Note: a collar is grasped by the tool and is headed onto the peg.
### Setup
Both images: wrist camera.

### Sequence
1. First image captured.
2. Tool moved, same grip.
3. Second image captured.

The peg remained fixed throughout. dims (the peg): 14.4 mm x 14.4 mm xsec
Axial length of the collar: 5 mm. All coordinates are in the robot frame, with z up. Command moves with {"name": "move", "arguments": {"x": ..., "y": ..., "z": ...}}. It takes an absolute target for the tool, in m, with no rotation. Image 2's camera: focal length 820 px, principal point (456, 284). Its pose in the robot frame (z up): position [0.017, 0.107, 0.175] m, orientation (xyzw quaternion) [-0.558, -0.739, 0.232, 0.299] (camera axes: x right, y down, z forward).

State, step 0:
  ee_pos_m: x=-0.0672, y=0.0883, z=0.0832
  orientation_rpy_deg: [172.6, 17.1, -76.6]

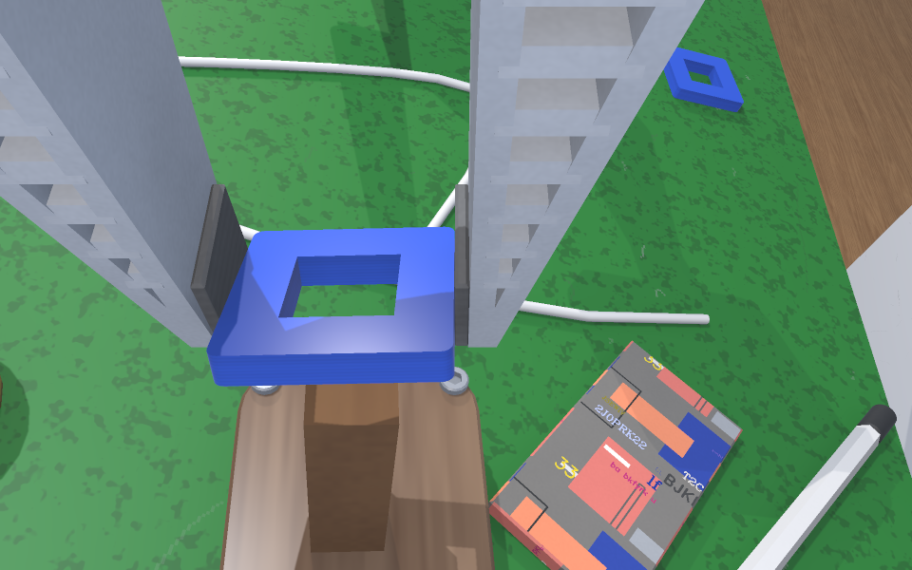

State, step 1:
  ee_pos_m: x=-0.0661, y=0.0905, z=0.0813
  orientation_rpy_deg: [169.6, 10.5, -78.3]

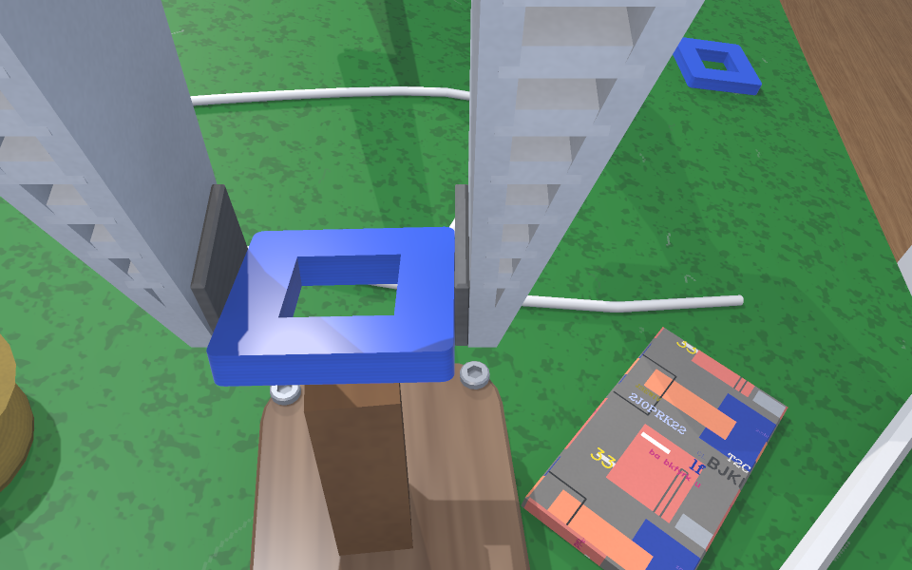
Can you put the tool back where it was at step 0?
{"name": "move", "arguments": {"x": -0.0672, "y": 0.0883, "z": 0.0832}}
